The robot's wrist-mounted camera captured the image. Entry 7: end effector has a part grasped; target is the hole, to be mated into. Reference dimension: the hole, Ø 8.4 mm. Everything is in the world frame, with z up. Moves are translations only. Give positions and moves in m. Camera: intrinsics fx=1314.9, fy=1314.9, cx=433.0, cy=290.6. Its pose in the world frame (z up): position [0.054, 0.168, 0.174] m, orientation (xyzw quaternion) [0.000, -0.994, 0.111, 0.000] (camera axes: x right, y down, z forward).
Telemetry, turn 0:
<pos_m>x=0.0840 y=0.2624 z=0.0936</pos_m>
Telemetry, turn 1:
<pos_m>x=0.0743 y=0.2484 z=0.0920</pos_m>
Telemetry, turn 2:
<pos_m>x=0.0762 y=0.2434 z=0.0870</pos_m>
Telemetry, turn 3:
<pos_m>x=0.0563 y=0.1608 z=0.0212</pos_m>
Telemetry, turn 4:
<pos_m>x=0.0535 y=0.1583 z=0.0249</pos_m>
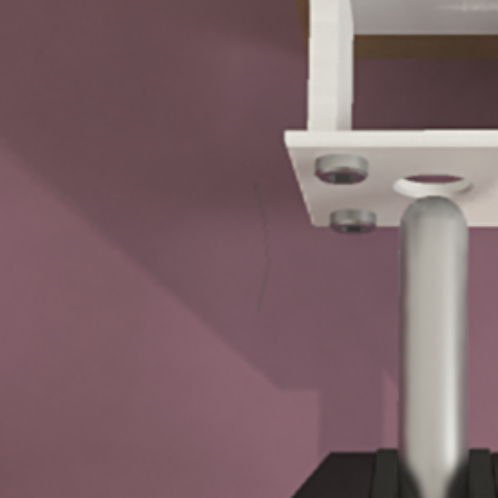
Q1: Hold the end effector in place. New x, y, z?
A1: x=0.0535 y=0.1583 z=0.0249
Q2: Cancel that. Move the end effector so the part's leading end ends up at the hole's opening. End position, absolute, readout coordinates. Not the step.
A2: x=0.0535 y=0.1570 z=0.0247
